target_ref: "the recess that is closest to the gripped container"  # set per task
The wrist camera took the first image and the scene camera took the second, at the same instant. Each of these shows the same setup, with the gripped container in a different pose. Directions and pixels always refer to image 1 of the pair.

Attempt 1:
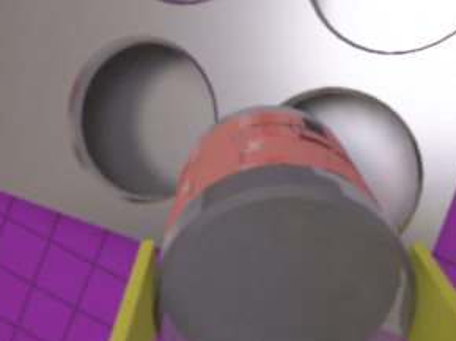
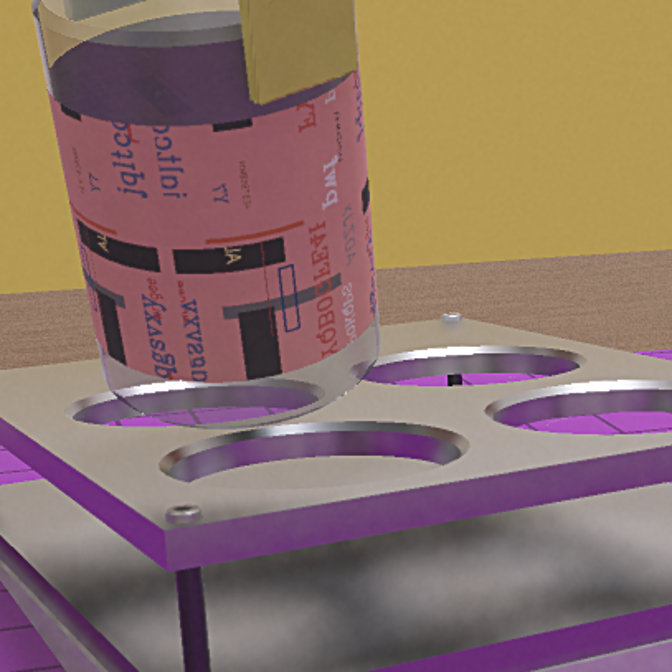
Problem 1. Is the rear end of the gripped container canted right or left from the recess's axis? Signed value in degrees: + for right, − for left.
16.0
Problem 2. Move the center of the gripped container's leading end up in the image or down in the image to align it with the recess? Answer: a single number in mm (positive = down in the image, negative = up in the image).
-3.1
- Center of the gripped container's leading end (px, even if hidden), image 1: (265, 190)
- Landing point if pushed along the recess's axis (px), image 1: (277, 186)

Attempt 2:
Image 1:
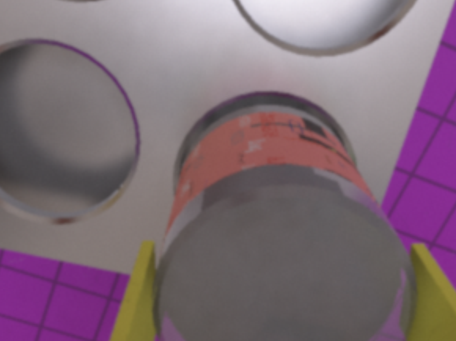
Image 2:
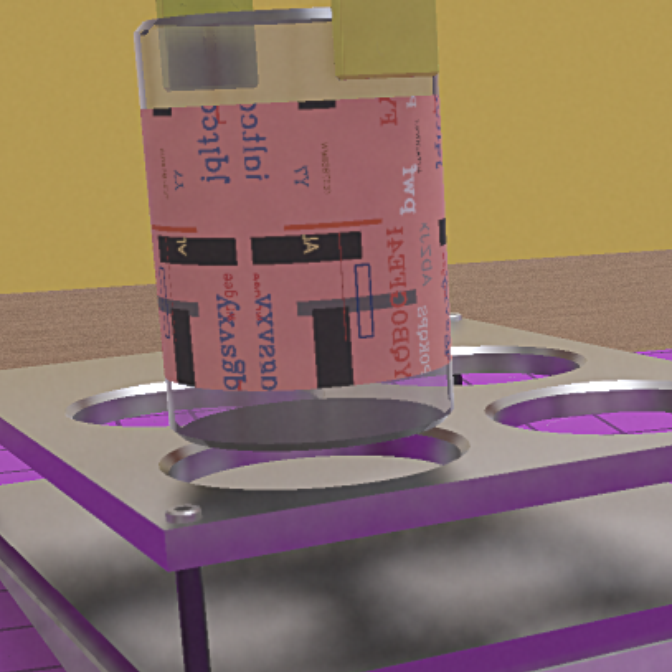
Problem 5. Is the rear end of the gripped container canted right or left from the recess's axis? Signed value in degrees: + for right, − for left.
0.0
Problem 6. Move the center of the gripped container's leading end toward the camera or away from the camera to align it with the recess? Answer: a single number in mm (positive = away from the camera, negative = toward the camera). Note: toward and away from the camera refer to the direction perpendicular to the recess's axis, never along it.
0.0
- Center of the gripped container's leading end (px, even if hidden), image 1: (265, 190)
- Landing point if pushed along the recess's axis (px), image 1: (264, 184)

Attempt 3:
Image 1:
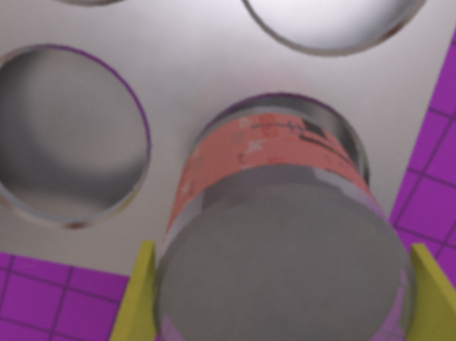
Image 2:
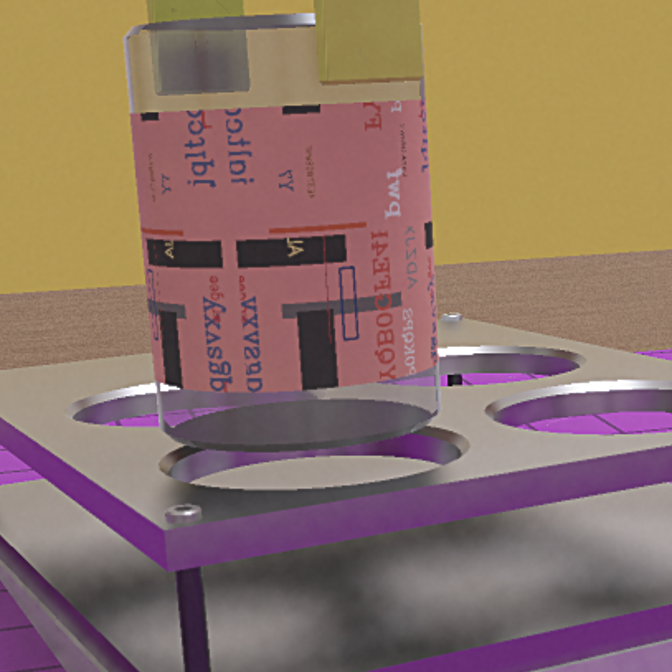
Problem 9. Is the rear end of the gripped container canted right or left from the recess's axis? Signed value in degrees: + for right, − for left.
0.0
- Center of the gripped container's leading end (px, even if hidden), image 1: (265, 192)
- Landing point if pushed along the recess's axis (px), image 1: (264, 186)

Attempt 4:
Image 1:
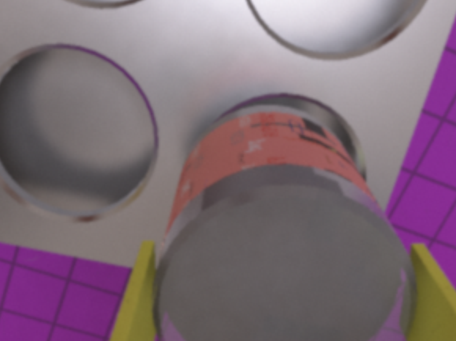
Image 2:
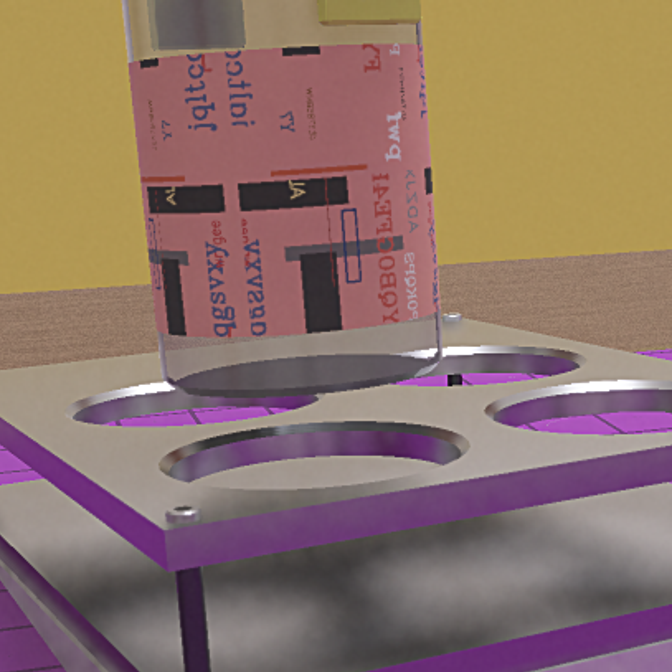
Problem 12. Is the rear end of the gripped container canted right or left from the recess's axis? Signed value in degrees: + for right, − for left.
-1.2
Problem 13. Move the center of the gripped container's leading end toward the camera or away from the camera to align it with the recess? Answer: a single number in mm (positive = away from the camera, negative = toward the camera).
3.9
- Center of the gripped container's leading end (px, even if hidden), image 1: (265, 190)
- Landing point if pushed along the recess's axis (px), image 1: (262, 176)
